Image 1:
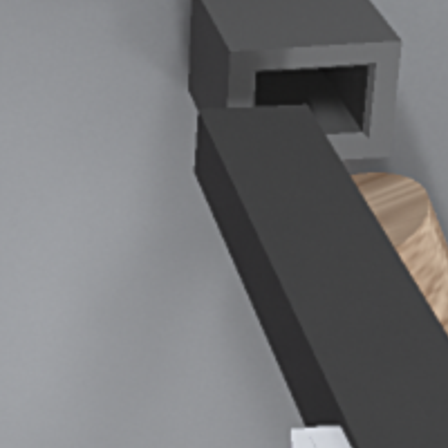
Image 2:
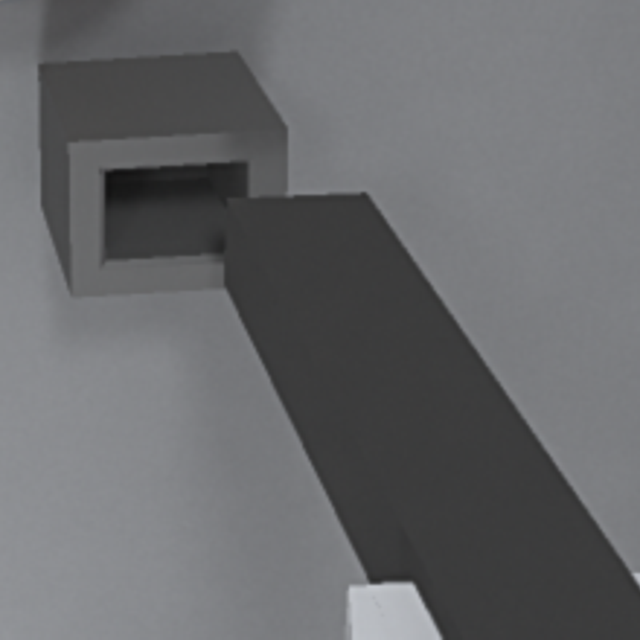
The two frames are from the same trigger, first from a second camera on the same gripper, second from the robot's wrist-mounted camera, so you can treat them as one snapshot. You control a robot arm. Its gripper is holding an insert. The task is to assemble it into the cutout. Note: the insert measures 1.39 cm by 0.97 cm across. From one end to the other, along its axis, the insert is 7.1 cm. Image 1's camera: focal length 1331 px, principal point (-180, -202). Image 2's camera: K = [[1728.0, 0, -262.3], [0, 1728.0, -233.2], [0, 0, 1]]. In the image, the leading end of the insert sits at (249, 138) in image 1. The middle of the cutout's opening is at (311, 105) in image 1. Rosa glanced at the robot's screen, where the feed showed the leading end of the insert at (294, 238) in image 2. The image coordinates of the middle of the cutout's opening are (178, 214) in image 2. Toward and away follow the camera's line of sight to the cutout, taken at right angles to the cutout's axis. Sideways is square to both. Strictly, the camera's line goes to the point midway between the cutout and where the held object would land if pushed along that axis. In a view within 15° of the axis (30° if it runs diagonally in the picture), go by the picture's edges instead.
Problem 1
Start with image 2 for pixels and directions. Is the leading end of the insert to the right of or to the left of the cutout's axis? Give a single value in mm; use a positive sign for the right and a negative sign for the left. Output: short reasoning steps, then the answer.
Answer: Leading end at (294, 238), cutout at (178, 214)
Gap along the axis ≈ 6.2 mm
Pushed straight in, it lands at (276, 206)
Its miss has a component of 90.0 px to the right
Scale that way ≈ 9.77 px/mm
Offset = 90.0 / 9.77 = 9.2 mm
So: +9.2
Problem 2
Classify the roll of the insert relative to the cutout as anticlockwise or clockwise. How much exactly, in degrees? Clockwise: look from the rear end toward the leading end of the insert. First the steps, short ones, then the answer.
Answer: Across its leading end, its midline runs from (225, 241) to (364, 235)
Matched to the cutout, that would run from (225, 242) to (364, 234)
So it's rolled about 1° clockwise
So: 1 degree clockwise
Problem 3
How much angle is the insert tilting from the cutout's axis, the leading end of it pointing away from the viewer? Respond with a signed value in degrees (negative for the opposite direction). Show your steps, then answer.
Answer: Leading end at (294, 238)
50 mm back along its center line: (512, 610)
If it were straight, that would be at (512, 610)
The difference has a component of 0.0 px toward the viewer
At about 11.33 px/mm, that's 0.0 / 11.33 = 0.0 mm
Its rear end leans asin(0.0 / 50) = 0° that way
So: 0
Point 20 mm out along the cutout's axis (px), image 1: (371, 201)
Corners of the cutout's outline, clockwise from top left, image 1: (257, 74), (370, 67), (364, 135), (253, 142)
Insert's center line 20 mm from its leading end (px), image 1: (304, 242)
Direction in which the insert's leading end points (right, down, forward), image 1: [-0.01, -0.36, 0.93]
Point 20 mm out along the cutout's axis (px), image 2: (232, 327)
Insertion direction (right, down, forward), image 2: [0.00, -0.27, 0.96]
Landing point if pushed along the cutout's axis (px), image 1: (235, 111)
